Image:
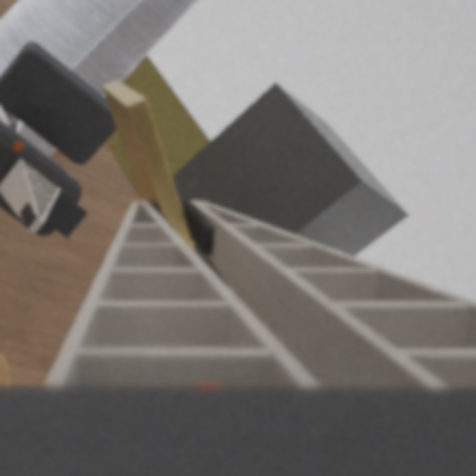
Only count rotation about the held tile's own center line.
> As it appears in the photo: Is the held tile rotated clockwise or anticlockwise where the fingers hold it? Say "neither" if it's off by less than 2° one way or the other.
Anticlockwise
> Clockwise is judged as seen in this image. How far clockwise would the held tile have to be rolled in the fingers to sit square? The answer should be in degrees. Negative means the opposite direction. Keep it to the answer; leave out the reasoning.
20
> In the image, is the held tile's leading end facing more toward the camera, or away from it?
Away
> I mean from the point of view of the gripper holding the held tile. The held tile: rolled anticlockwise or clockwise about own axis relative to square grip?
Anticlockwise
